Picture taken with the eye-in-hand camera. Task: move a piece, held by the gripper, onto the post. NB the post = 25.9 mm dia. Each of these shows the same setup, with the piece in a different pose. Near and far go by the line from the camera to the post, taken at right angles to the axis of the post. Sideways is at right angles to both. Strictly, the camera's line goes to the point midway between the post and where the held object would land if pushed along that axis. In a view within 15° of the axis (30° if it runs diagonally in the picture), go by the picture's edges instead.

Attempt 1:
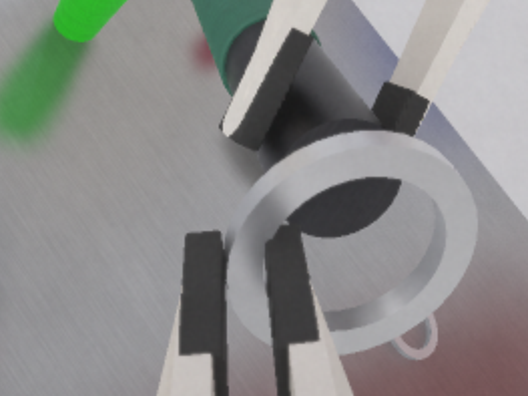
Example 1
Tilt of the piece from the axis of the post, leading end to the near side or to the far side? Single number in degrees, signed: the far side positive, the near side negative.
-4

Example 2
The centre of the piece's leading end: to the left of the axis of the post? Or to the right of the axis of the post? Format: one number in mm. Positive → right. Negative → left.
-3.8
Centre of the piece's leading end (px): (348, 239)
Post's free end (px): (340, 180)
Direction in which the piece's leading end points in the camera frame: [-0.25, -0.39, 0.89]

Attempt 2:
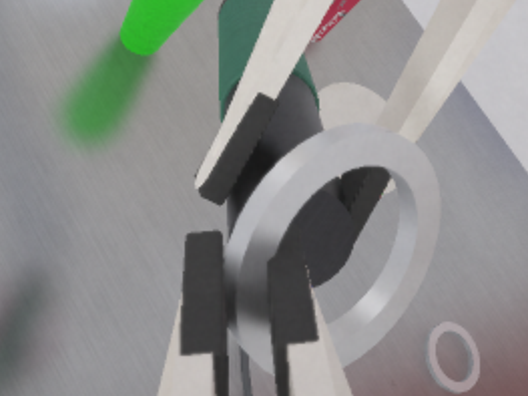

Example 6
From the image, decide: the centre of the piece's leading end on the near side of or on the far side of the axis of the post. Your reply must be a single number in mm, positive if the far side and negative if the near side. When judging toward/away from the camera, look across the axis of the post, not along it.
-14.2

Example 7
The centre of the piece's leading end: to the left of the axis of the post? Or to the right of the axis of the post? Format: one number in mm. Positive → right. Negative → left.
6.9
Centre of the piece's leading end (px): (331, 244)
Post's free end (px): (292, 240)
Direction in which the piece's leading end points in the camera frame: [-0.59, -0.22, 0.78]

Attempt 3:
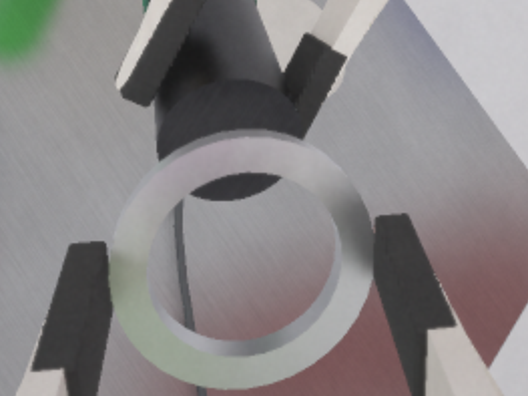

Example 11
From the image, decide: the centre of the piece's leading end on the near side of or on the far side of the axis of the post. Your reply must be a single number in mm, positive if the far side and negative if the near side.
11.5

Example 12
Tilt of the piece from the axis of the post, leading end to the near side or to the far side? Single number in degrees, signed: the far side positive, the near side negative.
17
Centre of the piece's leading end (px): (243, 253)
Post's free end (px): (231, 142)
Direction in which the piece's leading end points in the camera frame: [-0.19, -0.15, 0.97]

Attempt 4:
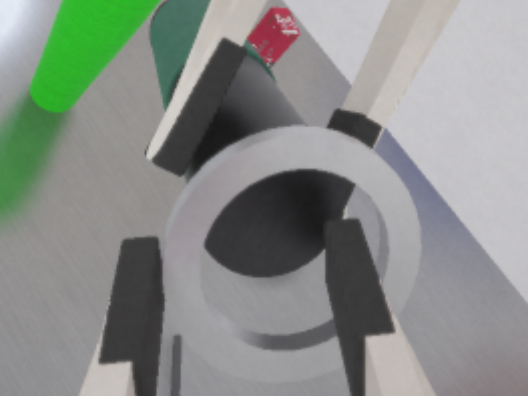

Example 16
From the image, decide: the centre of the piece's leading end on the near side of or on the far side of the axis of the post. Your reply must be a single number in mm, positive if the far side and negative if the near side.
6.9

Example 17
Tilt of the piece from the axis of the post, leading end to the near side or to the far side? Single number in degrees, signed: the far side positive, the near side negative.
2
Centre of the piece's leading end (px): (291, 248)
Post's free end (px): (272, 206)
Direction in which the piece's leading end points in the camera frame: [-0.23, -0.17, 0.96]

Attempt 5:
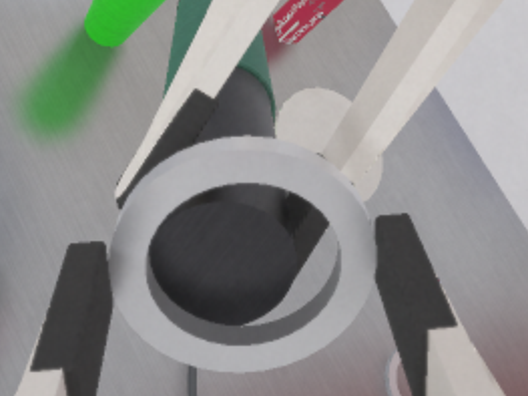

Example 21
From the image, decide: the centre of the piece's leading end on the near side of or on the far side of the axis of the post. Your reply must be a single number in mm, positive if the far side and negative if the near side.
-4.9

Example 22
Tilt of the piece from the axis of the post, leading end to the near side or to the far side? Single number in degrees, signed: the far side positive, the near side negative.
0

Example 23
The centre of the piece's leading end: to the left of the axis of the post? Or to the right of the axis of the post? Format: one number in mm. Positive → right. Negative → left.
3.9
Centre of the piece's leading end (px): (244, 250)
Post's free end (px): (221, 267)
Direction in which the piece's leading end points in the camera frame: [-0.08, -0.33, 0.94]

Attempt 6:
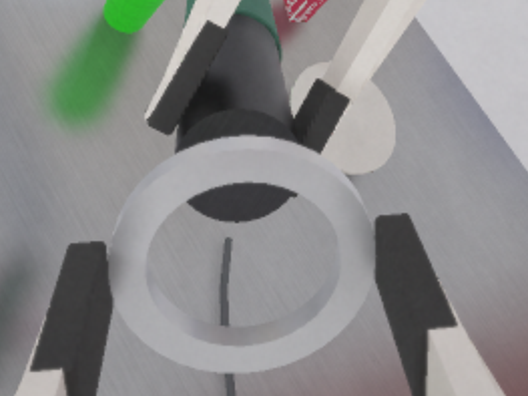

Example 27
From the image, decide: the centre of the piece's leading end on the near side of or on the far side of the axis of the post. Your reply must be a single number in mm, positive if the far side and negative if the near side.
0.0

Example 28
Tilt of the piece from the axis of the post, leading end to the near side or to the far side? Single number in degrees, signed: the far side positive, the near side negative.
0

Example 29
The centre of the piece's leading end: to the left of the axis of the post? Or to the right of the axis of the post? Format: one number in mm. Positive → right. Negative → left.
0.0
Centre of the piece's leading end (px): (243, 250)
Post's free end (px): (238, 167)
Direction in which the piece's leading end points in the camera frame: [-0.11, -0.32, 0.94]

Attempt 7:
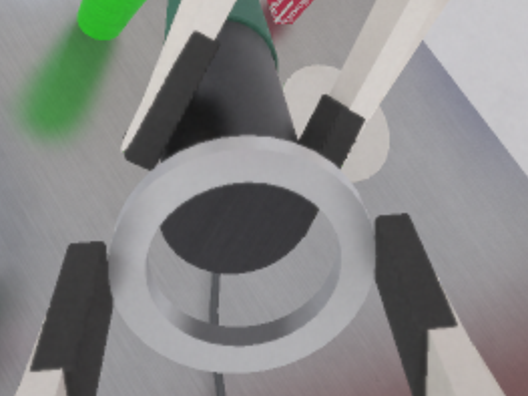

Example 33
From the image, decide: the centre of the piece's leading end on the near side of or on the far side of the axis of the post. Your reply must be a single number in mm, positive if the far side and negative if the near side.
6.6

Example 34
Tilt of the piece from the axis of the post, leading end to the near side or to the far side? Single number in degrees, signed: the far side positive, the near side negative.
0

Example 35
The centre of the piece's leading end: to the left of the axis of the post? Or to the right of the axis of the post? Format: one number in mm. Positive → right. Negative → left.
0.3
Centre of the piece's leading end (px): (243, 250)
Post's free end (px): (237, 208)
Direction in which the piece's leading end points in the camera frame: [-0.11, -0.32, 0.94]

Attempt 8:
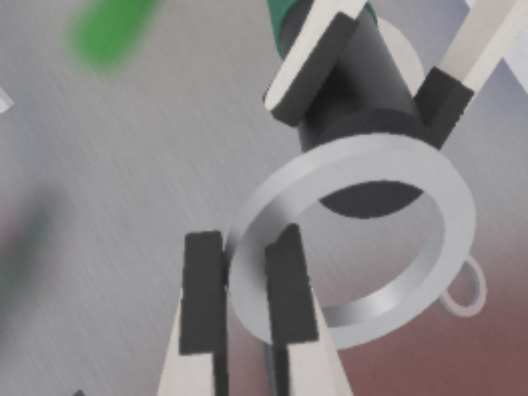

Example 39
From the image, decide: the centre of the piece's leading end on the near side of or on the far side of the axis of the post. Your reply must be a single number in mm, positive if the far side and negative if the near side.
-2.6

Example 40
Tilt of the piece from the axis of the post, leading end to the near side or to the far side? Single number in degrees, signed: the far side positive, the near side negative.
-6

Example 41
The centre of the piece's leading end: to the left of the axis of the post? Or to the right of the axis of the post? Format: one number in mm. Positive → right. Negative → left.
-8.0
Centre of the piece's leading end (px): (348, 238)
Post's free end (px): (372, 165)
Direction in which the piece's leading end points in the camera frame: [-0.29, -0.44, 0.85]
